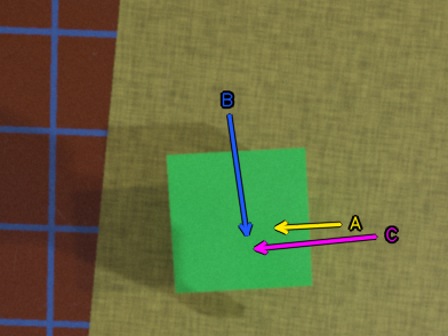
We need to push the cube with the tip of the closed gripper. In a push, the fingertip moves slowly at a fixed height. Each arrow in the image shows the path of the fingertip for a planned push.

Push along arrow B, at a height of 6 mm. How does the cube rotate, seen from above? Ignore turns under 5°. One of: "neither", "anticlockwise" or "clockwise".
neither
